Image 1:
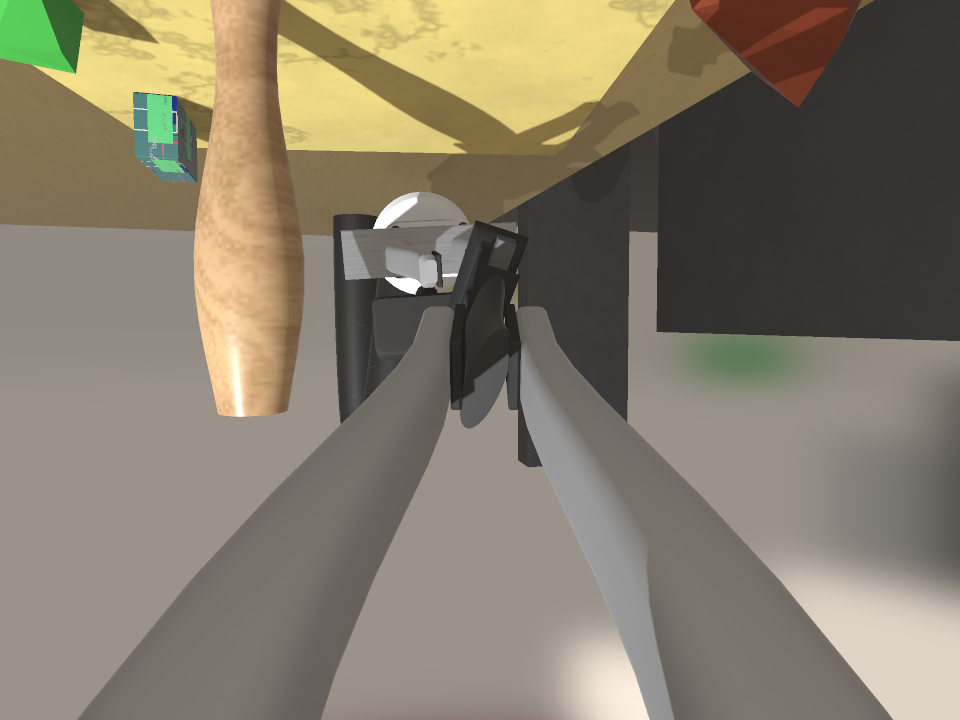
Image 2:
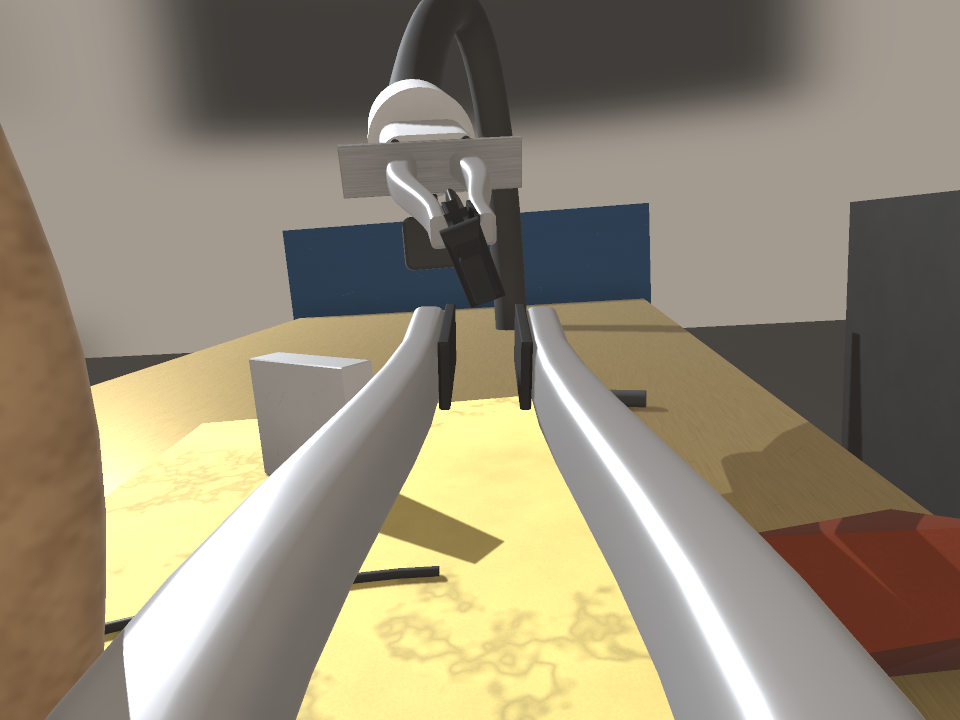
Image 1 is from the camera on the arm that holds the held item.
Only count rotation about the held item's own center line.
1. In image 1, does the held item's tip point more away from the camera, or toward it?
Away
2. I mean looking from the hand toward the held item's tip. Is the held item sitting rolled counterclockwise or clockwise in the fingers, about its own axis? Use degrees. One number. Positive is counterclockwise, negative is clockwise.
-18
